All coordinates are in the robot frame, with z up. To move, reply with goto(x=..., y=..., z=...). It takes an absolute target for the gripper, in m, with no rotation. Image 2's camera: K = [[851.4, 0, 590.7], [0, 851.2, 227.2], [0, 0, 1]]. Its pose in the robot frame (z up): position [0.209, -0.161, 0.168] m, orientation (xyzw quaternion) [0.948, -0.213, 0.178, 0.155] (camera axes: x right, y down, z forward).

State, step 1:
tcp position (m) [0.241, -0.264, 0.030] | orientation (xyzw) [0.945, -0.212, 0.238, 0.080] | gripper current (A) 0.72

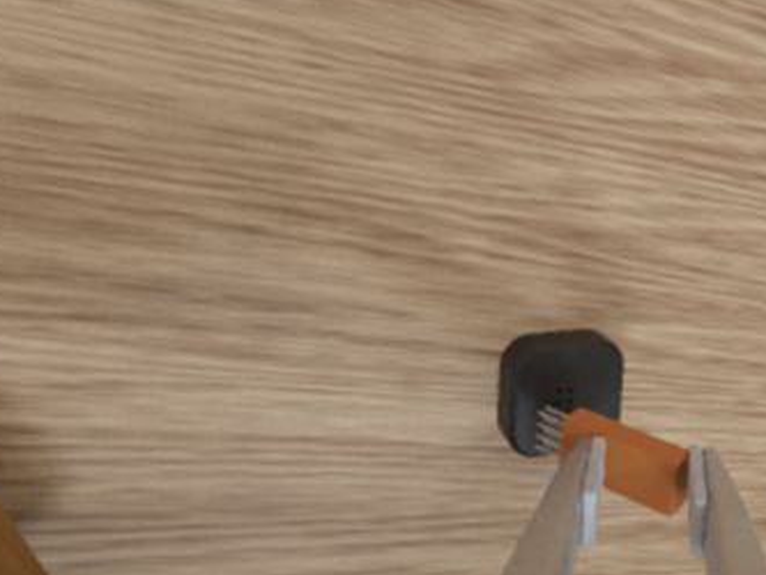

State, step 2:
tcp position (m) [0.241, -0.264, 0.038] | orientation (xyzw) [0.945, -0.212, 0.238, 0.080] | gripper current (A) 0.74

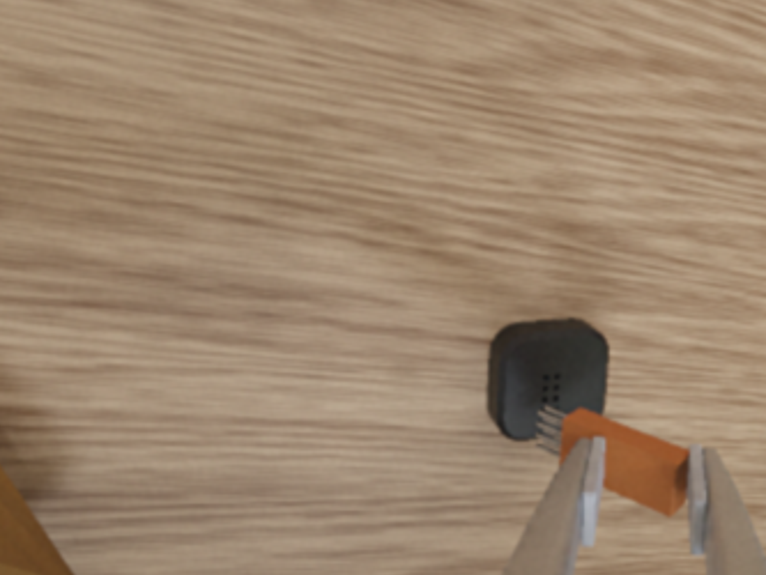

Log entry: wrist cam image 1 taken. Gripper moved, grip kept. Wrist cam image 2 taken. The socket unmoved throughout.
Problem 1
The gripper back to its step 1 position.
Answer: goto(x=0.241, y=-0.264, z=0.030)
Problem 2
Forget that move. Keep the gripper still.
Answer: goto(x=0.241, y=-0.264, z=0.038)
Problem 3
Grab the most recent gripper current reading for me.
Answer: 0.74 A
